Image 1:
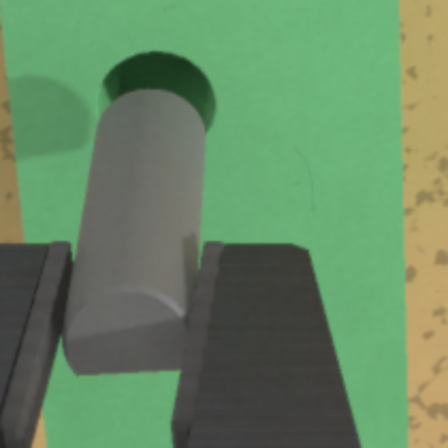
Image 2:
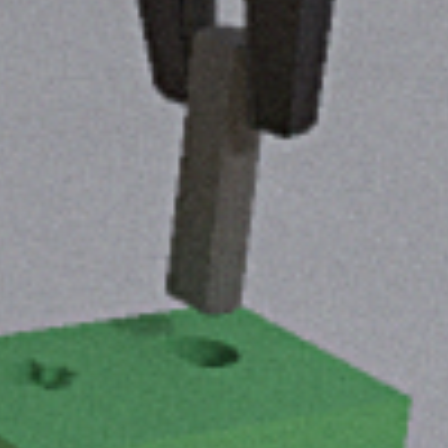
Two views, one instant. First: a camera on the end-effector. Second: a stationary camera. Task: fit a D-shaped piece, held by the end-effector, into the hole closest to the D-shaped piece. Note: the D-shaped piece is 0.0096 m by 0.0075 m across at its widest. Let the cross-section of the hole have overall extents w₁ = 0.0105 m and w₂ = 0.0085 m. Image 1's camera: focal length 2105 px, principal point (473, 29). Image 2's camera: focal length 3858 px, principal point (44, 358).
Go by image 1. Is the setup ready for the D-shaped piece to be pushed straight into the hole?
Yes. It's lined up and straight, so push it straight in.
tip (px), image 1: (151, 136)
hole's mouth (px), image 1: (156, 105)
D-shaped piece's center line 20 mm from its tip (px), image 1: (138, 251)
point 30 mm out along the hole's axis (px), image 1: (140, 275)
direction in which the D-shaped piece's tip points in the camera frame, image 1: [-0.09, -0.40, 0.91]
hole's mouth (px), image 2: (197, 350)
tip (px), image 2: (201, 302)
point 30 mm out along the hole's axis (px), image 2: (226, 114)
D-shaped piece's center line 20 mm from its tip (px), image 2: (220, 144)
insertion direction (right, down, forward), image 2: [-0.10, 0.93, 0.35]
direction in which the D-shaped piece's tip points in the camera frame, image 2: [-0.10, 0.93, 0.34]
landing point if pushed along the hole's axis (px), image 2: (195, 350)
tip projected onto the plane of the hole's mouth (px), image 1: (154, 105)
